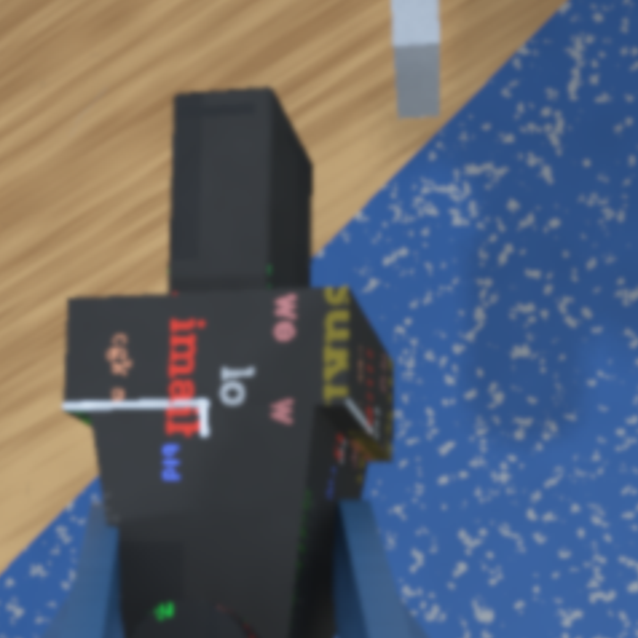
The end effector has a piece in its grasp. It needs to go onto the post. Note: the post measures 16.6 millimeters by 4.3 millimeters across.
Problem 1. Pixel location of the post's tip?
[417, 82]
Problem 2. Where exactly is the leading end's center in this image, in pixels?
[247, 129]
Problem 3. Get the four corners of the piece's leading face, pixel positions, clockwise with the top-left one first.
[171, 91], [273, 84], [314, 163], [224, 169]
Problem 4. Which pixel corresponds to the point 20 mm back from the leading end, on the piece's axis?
[242, 323]
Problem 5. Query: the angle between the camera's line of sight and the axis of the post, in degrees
65
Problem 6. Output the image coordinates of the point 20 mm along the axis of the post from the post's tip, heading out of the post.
[424, 275]
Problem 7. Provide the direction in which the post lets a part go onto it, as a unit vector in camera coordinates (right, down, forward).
[-0.01, -0.98, 0.19]
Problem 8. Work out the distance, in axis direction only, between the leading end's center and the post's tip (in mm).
3.3
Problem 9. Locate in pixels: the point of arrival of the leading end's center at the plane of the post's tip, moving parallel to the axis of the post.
[246, 99]
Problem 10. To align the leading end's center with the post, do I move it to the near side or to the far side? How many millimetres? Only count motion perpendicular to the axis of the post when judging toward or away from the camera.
1.9 mm to the near side
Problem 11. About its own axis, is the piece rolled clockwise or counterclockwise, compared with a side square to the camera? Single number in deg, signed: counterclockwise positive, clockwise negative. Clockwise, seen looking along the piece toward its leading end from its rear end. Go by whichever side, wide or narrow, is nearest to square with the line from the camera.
+13
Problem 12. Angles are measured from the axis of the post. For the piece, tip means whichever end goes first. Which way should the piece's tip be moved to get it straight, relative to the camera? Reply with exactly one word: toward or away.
away
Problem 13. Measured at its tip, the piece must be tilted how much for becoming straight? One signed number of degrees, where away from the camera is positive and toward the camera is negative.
+3°
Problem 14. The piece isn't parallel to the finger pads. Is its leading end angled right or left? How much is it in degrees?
2° right
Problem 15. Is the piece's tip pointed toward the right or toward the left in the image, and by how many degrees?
Toward the right, 2°
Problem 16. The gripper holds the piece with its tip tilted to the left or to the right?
The tip is tilted to the right.
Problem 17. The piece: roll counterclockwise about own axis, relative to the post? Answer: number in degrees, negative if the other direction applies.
+6
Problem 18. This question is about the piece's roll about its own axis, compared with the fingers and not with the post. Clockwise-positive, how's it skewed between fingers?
-13°
